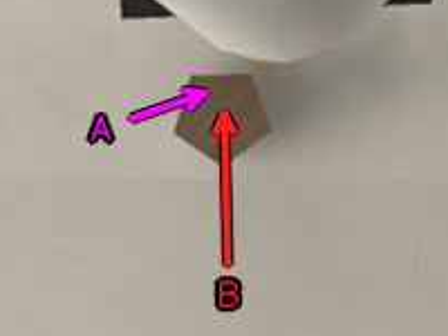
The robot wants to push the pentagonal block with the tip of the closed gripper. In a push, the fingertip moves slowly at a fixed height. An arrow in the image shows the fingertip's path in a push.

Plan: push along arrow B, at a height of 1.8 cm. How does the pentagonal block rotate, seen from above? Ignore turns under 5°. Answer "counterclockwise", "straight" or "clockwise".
straight
